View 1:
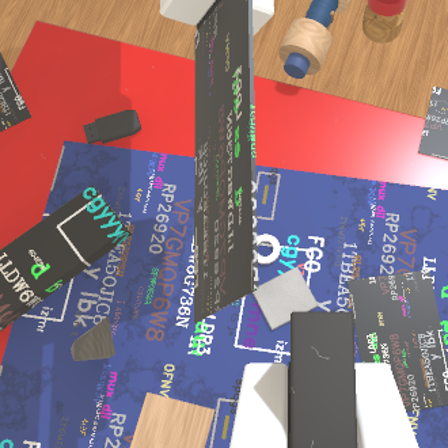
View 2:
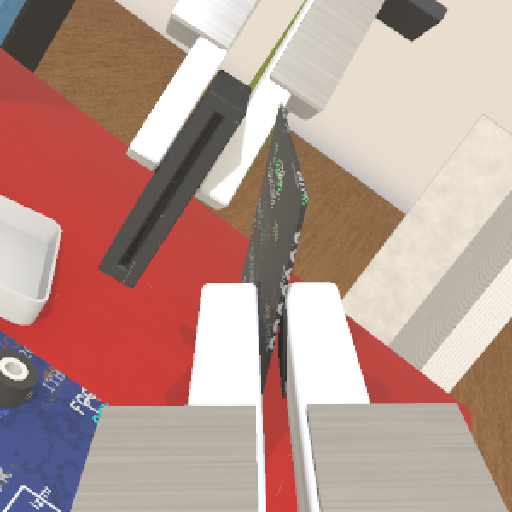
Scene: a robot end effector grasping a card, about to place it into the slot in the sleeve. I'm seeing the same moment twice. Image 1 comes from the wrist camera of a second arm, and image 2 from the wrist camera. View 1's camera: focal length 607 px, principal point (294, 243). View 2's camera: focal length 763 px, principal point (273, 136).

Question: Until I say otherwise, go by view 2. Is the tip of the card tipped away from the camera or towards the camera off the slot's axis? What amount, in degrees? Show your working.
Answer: Tip at (261, 193)
50 mm back along its center line: (266, 261)
If it were straight, that would be at (254, 265)
The difference has a component of 7.2 px towards the camera
At about 4.13 px/mm, that's 7.2 / 4.13 = 1.7 mm
Its rear end leans asin(1.7 / 50) = 2° that way, so its tip points away from the camera
Answer: 2 degrees away
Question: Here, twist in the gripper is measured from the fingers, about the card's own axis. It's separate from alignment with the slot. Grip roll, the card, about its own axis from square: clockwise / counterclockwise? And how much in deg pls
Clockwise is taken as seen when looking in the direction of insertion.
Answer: 11 degrees clockwise
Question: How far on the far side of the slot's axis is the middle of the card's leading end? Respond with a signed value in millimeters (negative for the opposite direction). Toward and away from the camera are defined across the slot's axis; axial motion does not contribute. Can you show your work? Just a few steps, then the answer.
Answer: View 2: tip at (261, 193), slot at (169, 193)
View 1: tip at (220, 309), slot at (316, 334)
Let g be the gap along the axis, d the offset away from view 2's camera, and s the offset to the right in view 2
s ≈ 25.7 mm
In view 2 it looks -10.8 mm out along the axis: 0.36 g + 0.92 d - 0.15 s = -10.8
In view 1 it looks 5.6 mm out along the axis: 0.99 g - 0.13 d + 0.04 s = 5.6
Solving: g = 3.4 mm, d = -8.9 mm
Answer: -8.9
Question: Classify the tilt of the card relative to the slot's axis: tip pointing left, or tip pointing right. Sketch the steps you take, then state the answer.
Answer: Tip at (261, 193)
50 mm back along its center line: (266, 261)
If it were straight, that would be at (254, 265)
The difference has a component of 10.6 px right
At about 4.44 px/mm, that's 10.6 / 4.44 = 2.4 mm
Its rear end leans asin(2.4 / 50) = 3° that way, so its tip points left
Answer: Left
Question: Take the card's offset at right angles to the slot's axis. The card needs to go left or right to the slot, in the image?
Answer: Left
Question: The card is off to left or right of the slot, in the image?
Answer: Right
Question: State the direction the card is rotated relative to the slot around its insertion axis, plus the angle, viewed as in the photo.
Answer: counterclockwise, 21°
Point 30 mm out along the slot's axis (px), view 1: (315, 219)
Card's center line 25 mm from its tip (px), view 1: (219, 202)
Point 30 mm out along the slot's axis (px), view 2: (152, 231)
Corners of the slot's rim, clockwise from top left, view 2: (215, 113), (223, 118), (126, 269), (118, 264)
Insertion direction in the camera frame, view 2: [0.02, -0.25, 0.97]
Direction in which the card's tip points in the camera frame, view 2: [-0.04, -0.23, 0.97]
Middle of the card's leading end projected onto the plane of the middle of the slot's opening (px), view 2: (261, 189)
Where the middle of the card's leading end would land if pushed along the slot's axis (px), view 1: (219, 324)
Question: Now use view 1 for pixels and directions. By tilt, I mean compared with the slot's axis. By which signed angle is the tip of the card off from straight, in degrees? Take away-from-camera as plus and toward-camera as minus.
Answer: +3°
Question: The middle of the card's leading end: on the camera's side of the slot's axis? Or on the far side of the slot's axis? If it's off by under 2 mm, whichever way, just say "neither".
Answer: Camera's side
